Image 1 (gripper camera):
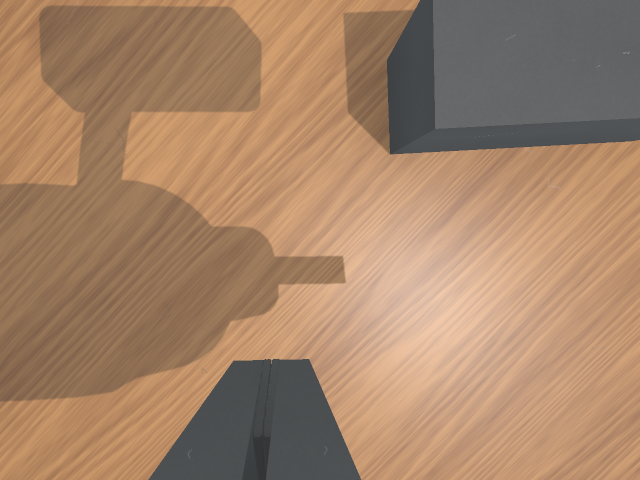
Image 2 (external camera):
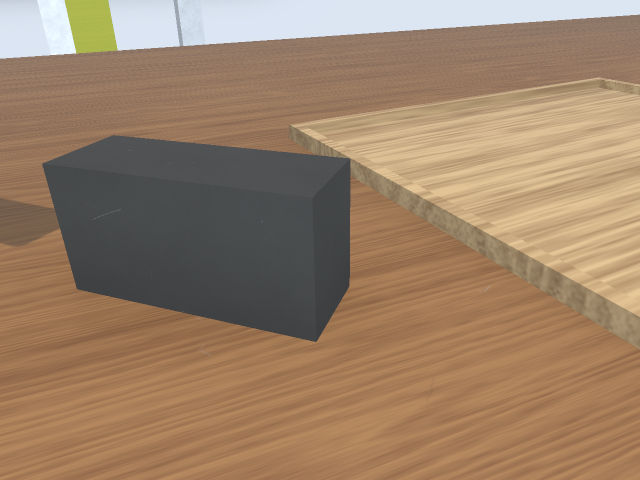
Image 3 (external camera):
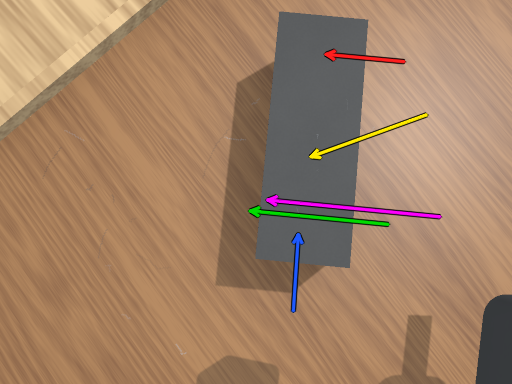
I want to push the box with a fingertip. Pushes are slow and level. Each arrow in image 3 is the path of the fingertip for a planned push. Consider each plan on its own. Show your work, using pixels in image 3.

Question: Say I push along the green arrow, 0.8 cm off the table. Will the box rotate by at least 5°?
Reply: Center of mass: [306, 149]
Path: [387, 224] to [250, 210]
Looking along the push, its line passes 2.8 cm left of the center of mass.
Pushing on the left turns it clockwise.
Answer: Yes.

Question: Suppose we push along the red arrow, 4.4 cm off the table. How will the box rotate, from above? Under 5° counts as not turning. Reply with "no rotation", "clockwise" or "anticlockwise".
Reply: Center of mass: [306, 149]
Path: [403, 61] to [326, 54]
Looking along the push, its line passes 3.5 cm right of the center of mass.
Pushing on the right turns it counterclockwise.
Answer: anticlockwise
